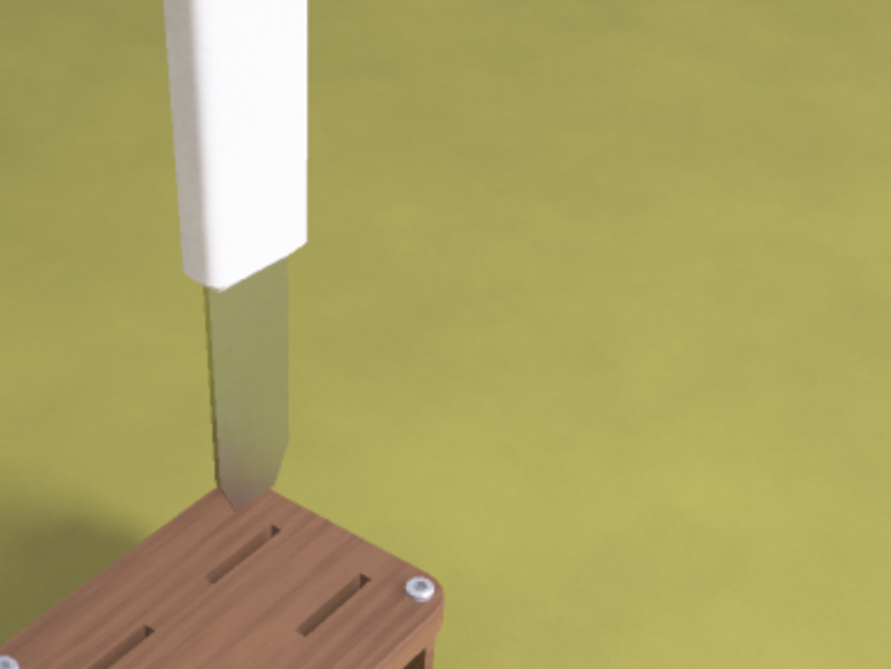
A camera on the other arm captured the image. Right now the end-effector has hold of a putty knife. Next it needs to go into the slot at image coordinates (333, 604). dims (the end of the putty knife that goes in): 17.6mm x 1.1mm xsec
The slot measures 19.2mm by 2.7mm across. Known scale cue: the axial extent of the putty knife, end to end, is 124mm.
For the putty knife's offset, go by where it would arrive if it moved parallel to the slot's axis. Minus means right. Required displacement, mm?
-13 mm
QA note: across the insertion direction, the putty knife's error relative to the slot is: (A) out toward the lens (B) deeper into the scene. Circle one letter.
B
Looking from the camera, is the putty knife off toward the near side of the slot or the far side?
Far side
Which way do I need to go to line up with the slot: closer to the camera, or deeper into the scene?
Closer to the camera.
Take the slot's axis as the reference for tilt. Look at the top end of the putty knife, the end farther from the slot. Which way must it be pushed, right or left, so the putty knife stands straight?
Left
